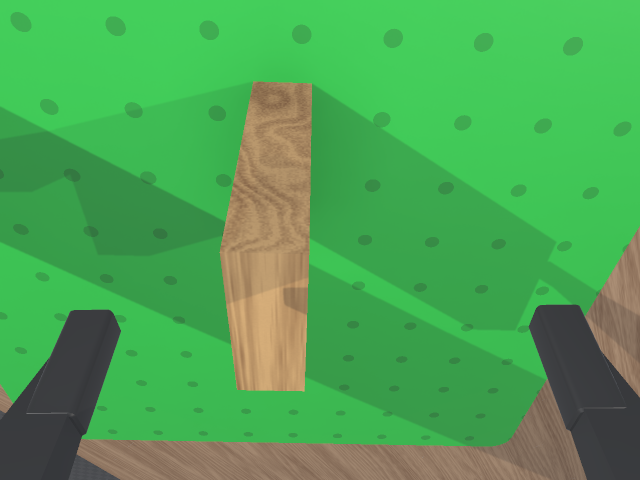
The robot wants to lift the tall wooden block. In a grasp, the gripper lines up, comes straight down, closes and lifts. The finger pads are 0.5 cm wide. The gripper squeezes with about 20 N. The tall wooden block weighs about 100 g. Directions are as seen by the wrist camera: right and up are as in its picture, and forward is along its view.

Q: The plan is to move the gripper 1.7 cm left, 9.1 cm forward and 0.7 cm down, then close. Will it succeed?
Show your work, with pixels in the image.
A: Open fingertips: (163, 302) and (391, 299)
Their height above the table: 7.3 cm
Way in: clear.
The fingers overlap it by 3.0 cm from their tips.
Width at the pads: 2.4 cm
Once gripped, the pads press on it head-on.
Weight: about 100 g
Center of mass: (277, 225), 2.0 cm horizontally from the middle of where it's gripped
The pads can hold that.
Answer: Yes.

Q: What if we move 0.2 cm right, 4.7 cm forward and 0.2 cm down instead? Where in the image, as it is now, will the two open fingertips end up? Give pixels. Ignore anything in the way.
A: (183, 303) and (474, 300)

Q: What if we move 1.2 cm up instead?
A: (117, 263) and (531, 258)

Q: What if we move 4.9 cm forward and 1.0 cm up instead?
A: (179, 264) and (467, 261)

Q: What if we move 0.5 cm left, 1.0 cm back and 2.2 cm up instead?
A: (73, 213) and (529, 207)
